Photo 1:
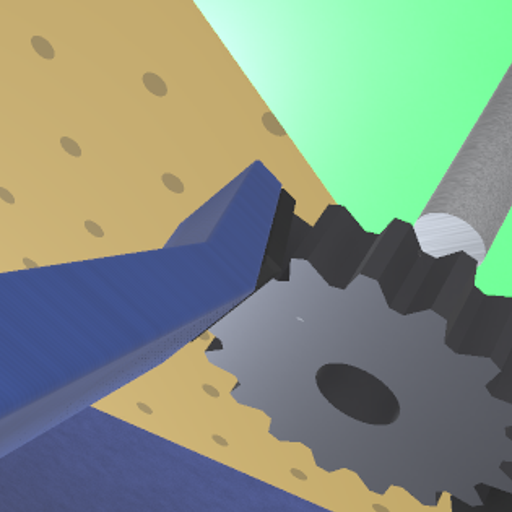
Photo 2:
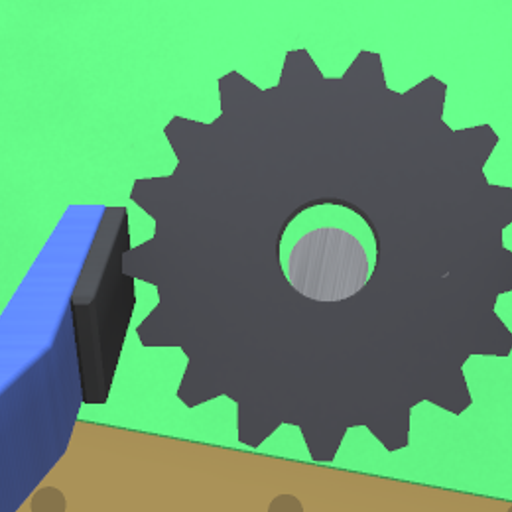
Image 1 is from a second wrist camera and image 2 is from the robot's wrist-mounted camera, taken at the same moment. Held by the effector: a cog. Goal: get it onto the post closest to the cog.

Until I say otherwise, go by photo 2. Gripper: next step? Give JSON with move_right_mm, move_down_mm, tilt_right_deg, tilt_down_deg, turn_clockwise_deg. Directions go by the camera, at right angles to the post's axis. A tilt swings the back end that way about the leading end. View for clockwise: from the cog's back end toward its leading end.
{"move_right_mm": 0.0, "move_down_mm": 1.4, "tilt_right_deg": 0, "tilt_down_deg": 0, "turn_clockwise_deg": 0}
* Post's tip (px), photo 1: [448, 242]
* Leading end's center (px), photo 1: [387, 340]
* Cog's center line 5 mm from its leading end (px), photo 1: [370, 371]
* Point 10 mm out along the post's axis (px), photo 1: [419, 295]
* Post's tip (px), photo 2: [328, 267]
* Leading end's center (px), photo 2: [328, 252]
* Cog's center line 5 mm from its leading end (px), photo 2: [328, 251]
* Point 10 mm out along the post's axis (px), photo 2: [328, 265]
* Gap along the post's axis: 17.6 mm
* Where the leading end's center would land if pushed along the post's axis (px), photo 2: [327, 256]
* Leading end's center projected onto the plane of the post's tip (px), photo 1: [441, 245]
